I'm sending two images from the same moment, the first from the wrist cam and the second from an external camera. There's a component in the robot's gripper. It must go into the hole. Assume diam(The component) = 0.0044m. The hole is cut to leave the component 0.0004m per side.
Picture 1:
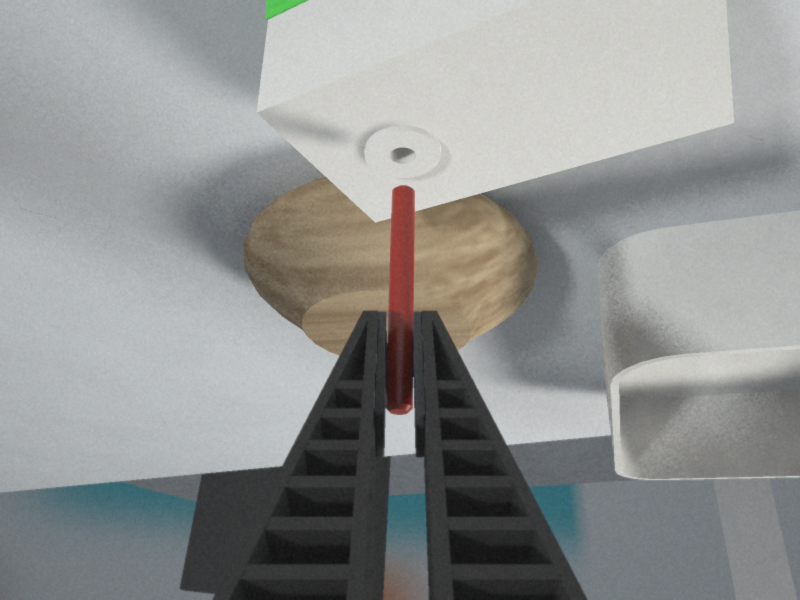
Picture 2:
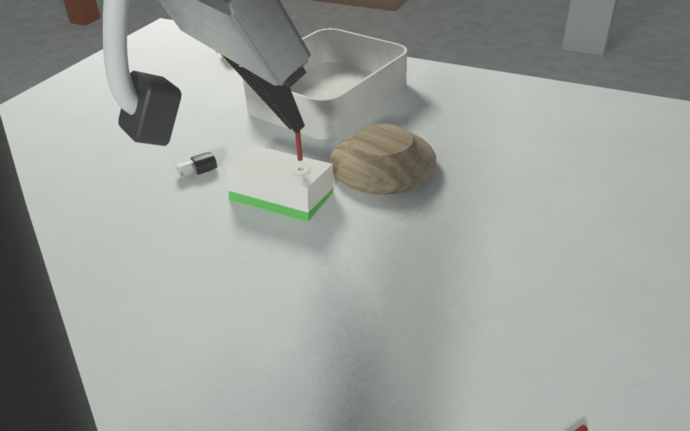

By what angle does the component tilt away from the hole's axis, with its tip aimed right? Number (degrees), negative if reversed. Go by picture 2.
2.6

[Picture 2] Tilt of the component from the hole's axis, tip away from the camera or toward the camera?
Away
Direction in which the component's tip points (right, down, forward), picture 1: [0.02, -0.89, 0.46]
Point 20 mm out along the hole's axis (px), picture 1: (402, 245)
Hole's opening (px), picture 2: (300, 168)
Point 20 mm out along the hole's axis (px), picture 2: (299, 146)
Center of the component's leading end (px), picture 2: (300, 160)
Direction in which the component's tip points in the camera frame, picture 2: [0.04, 0.81, 0.59]
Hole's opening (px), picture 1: (402, 155)
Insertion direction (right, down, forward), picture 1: [0.01, -0.91, 0.41]
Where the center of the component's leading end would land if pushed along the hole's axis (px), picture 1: (403, 155)
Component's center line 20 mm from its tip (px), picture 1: (401, 281)
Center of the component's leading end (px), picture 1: (403, 189)
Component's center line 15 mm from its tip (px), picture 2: (298, 143)

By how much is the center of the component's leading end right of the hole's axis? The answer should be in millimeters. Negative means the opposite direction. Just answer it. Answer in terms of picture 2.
-0.1
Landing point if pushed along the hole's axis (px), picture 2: (300, 168)
